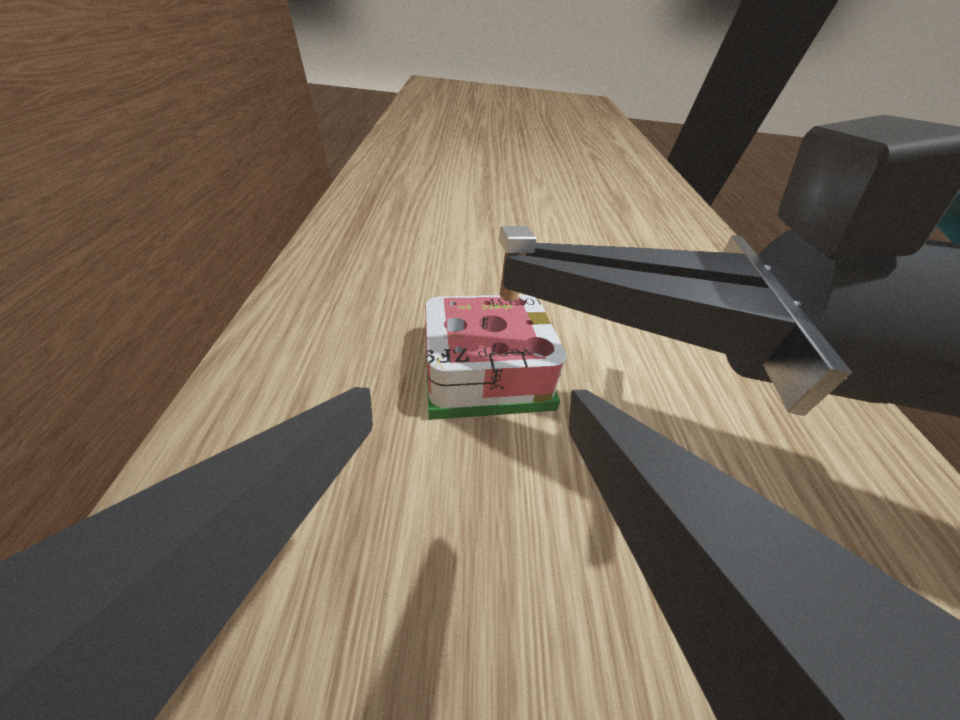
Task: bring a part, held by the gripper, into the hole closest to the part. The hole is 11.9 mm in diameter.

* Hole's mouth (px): (500, 348)
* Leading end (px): (508, 297)
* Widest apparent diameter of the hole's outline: 18 px
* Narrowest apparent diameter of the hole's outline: 12 px
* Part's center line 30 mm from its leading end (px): (515, 247)
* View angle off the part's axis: 58.7°
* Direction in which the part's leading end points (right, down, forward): [-0.07, 0.73, 0.68]
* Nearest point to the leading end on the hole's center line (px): (507, 297)
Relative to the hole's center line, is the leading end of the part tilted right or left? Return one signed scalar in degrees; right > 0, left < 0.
0.0
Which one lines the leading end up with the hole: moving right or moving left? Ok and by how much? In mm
Left, 0.8 mm
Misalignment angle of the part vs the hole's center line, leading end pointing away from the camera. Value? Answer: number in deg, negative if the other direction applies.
0.0
